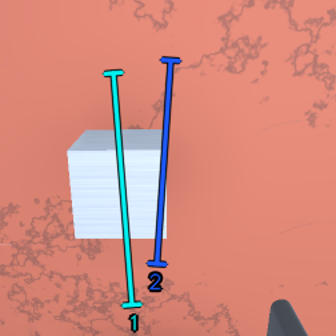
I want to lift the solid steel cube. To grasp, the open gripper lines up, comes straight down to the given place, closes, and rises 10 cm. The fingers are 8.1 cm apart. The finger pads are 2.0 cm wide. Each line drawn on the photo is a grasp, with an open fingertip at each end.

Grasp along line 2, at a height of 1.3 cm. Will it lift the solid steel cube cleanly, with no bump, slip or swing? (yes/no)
yes
